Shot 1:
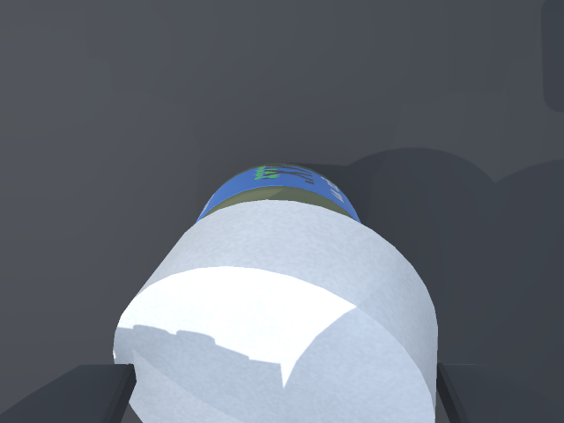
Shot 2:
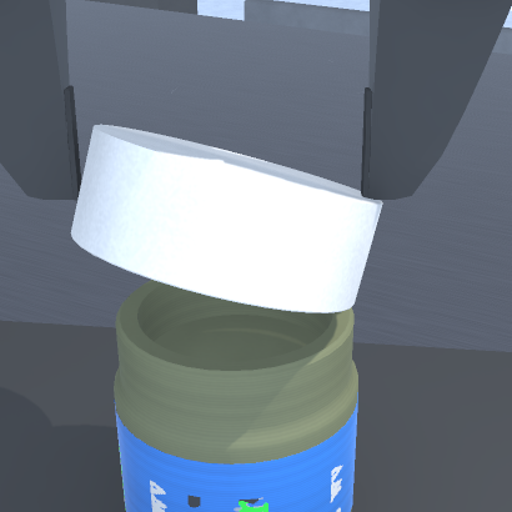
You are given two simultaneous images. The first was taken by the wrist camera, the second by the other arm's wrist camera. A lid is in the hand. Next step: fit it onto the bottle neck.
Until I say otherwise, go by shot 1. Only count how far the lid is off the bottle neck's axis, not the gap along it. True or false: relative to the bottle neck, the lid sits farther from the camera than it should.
False
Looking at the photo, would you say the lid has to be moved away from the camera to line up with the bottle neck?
Yes
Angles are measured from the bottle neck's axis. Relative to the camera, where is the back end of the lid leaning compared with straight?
Away from the camera
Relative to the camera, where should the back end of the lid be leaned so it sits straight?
Toward the camera
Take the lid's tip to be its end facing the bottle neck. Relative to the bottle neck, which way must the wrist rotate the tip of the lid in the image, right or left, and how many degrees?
Left, 15 degrees
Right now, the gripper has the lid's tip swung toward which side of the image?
Right
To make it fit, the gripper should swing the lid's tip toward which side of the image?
Left
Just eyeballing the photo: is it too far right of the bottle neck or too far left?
It's too far right.
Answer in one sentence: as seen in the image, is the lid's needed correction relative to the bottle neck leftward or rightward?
Its needed correction is leftward.
